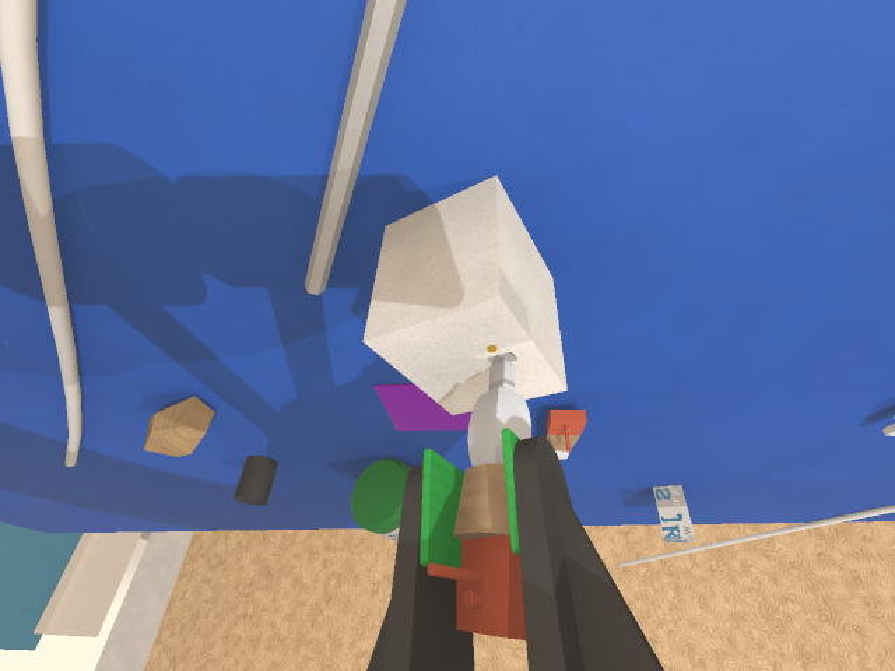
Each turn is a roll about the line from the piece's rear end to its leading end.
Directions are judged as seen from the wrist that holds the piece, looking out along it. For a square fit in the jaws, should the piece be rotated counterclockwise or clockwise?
Clockwise
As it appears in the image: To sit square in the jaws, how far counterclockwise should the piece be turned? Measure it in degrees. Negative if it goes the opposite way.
-26.5
